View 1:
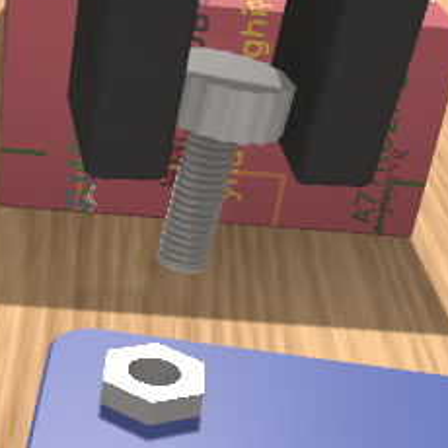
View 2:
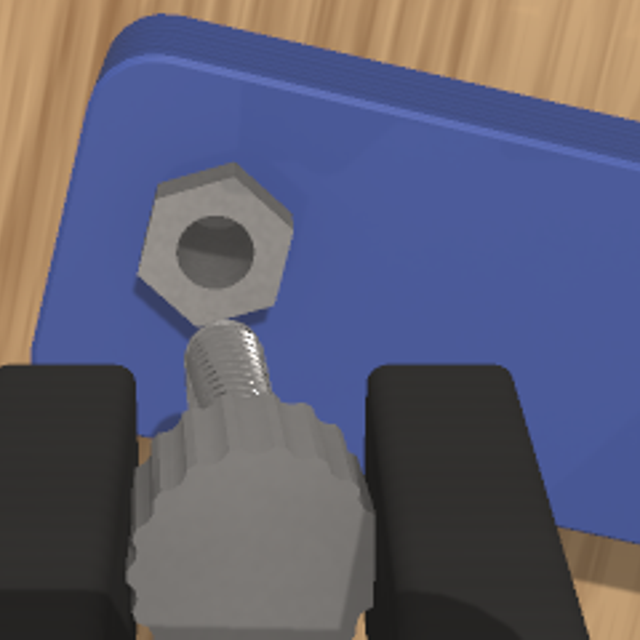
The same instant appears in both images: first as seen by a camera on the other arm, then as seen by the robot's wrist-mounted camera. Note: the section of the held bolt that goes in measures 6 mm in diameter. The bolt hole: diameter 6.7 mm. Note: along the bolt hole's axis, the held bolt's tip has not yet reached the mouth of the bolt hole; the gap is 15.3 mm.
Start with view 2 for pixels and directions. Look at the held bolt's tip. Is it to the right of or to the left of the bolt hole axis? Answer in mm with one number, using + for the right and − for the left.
1
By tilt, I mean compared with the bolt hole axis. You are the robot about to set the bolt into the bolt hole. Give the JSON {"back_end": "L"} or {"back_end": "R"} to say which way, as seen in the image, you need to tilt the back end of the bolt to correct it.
{"back_end": "L"}
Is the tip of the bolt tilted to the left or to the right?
The tip is tilted to the left.
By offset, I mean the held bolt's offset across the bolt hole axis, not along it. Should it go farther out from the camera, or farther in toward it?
Farther in toward the camera, 1 mm.
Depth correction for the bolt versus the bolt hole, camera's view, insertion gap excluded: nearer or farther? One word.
nearer
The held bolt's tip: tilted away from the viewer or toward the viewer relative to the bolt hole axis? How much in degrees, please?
Away, 1 degree
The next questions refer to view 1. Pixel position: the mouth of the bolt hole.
(154, 371)
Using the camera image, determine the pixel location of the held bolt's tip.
(180, 262)
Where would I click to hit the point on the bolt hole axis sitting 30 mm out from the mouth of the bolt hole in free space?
(190, 138)
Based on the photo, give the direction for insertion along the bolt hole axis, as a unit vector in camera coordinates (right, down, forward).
[-0.11, 0.82, 0.56]
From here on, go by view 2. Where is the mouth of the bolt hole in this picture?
(215, 252)
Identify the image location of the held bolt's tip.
(223, 355)
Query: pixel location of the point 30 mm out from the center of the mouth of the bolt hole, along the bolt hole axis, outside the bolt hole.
(204, 473)
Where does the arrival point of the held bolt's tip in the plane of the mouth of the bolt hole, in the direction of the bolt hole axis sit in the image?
(226, 260)
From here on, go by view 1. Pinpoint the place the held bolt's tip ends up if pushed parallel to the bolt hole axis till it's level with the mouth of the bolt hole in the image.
(163, 374)
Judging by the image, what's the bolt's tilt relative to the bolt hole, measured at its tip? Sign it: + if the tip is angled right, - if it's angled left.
-5°
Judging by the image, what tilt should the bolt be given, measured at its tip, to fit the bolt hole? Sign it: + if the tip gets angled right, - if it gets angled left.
5°
